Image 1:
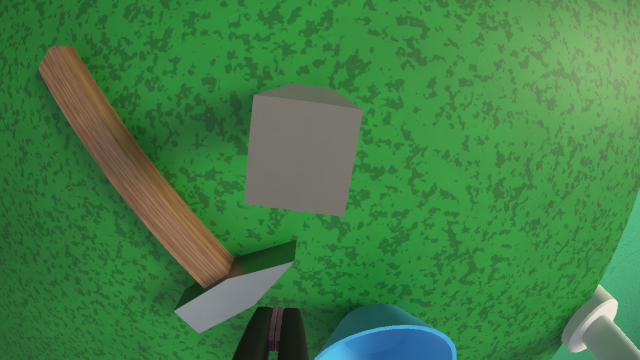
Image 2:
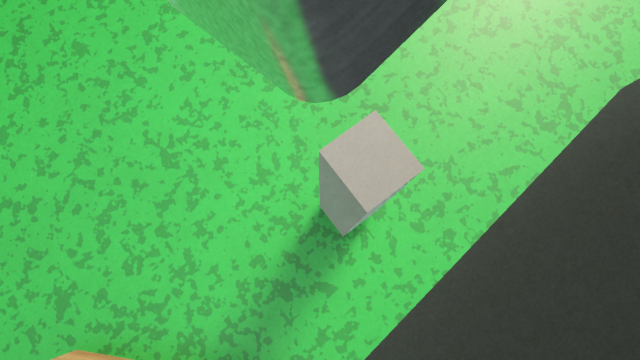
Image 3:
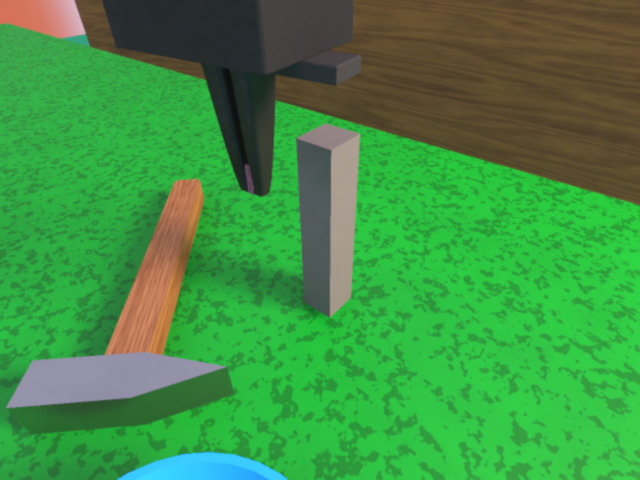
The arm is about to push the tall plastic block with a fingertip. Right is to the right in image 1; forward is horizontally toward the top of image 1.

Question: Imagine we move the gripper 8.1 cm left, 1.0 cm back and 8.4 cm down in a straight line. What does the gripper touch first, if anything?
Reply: Nothing
